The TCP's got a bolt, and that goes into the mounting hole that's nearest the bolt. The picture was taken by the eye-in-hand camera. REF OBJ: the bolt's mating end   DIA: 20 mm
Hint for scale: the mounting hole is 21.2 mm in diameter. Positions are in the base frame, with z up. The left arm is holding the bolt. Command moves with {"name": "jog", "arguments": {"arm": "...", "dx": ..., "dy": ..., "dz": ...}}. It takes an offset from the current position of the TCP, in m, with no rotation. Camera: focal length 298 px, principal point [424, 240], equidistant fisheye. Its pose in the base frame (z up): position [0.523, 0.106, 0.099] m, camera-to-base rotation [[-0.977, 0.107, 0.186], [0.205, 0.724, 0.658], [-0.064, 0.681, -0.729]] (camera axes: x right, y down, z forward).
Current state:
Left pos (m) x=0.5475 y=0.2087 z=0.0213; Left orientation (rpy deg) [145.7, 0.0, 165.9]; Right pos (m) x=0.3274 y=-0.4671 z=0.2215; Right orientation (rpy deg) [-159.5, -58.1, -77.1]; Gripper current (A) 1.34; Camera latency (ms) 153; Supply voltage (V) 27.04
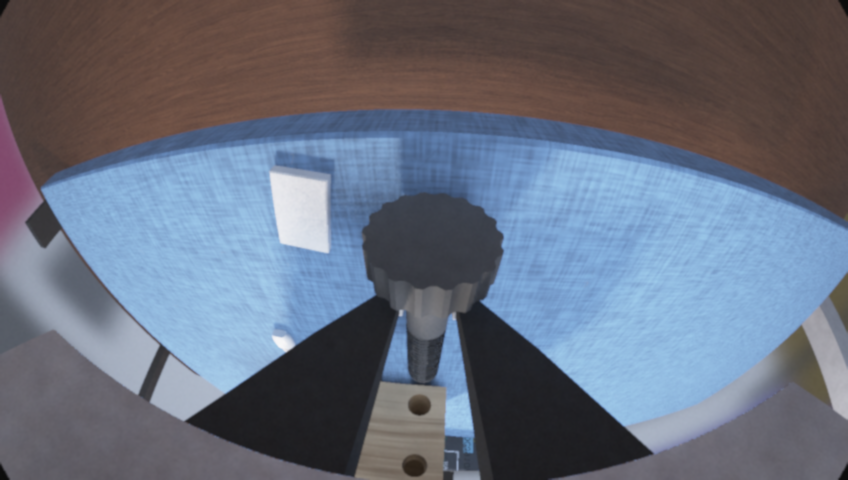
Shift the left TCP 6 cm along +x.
{"name": "jog", "arguments": {"arm": "left", "dx": 0.0600, "dy": 0.0000, "dz": 0.0000}}

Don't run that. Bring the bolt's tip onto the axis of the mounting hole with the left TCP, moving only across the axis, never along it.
{"name": "jog", "arguments": {"arm": "left", "dx": 0.0000, "dy": 0.0000, "dz": 0.0005}}
